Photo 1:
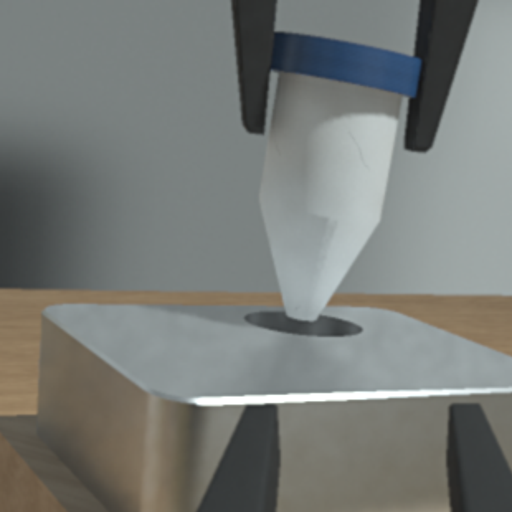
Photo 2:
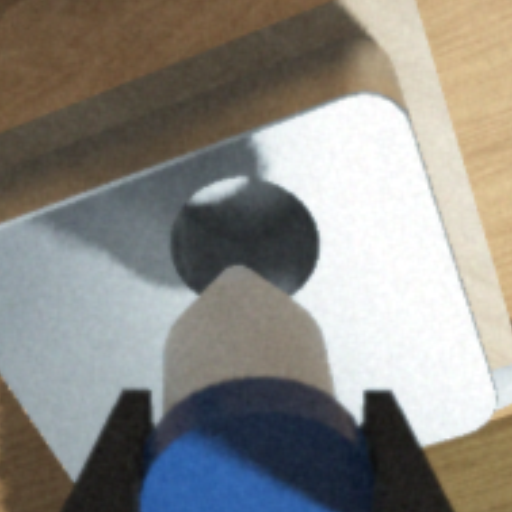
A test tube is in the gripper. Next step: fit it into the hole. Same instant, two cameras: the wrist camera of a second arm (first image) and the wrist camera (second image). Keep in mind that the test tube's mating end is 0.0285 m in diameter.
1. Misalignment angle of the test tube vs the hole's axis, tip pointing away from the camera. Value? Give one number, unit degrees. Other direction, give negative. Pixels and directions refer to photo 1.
-1
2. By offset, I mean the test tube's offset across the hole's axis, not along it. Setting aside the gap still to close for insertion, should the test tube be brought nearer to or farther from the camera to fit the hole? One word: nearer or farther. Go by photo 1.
farther
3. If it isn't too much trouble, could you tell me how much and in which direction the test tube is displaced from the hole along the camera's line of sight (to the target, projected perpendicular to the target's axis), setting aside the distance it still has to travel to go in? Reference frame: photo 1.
6.2 mm toward the camera
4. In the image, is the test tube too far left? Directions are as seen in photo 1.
Yes
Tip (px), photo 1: (301, 317)
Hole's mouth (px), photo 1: (303, 323)
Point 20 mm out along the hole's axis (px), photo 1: (312, 241)
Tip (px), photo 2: (237, 281)
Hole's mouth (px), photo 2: (245, 247)
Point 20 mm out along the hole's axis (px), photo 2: (244, 302)
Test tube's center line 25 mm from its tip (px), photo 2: (244, 355)
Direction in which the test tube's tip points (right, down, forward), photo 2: [-0.07, -0.60, 0.80]
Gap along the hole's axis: 2.6 mm
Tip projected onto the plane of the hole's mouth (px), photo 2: (237, 274)
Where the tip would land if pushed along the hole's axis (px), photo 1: (300, 328)
